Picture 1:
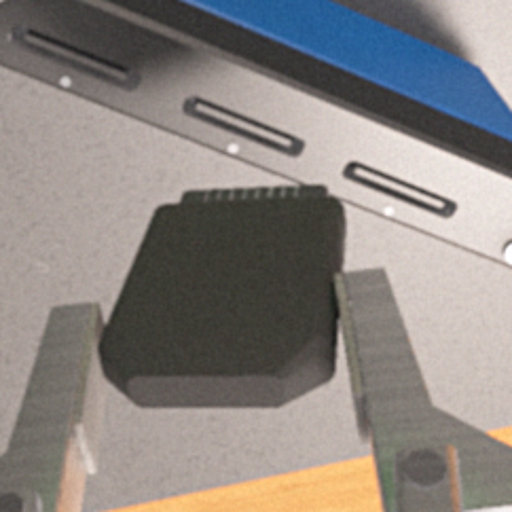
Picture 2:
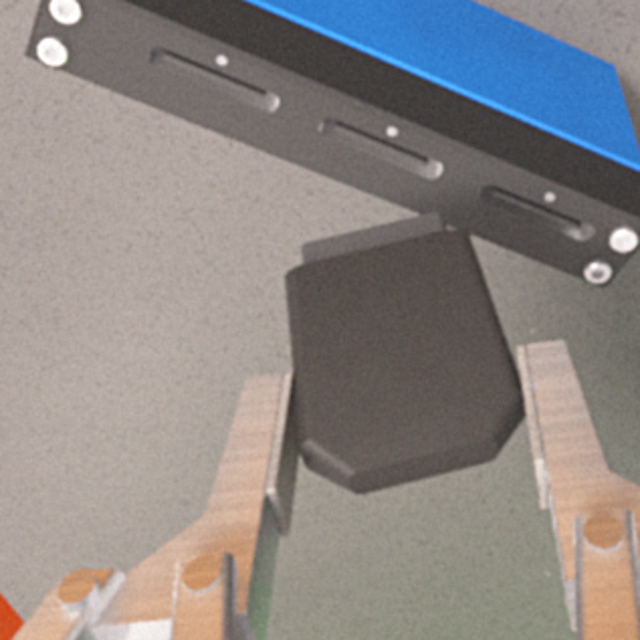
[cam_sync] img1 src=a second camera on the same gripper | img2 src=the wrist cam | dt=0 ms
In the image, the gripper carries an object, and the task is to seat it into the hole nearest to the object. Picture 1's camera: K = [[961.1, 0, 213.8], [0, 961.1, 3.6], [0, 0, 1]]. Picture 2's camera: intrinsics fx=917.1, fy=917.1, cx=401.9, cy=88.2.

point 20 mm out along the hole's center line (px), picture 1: [252, 178]
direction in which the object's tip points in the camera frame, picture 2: [-0.17, -0.53, 0.83]
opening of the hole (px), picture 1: [244, 127]
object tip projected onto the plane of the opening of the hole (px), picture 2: [382, 149]
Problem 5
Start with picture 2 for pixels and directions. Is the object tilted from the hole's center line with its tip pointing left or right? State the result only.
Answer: left
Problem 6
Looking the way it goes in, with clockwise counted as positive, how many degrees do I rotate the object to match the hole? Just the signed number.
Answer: +34
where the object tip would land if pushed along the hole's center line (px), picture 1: [243, 126]
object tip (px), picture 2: [372, 234]
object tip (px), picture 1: [254, 196]
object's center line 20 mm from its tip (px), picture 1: [237, 262]
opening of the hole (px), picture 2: [381, 148]
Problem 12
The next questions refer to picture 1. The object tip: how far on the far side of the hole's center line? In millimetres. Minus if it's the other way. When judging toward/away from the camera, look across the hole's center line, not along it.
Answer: -0.1
